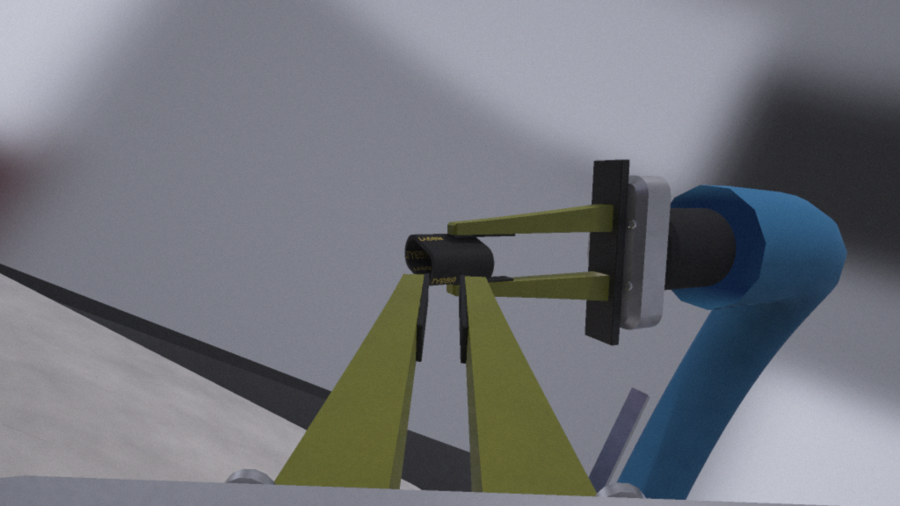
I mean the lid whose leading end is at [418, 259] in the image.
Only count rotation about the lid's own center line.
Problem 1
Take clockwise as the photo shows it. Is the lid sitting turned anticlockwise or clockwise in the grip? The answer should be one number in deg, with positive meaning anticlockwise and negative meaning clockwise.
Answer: -19
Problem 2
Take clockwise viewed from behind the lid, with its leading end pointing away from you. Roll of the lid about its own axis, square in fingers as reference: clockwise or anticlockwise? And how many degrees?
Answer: 19 degrees anticlockwise
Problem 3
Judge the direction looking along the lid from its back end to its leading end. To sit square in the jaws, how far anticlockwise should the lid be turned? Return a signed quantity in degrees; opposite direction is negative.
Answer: -19
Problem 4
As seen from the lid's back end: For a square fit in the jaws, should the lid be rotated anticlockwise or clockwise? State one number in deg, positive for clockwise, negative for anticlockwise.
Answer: 19
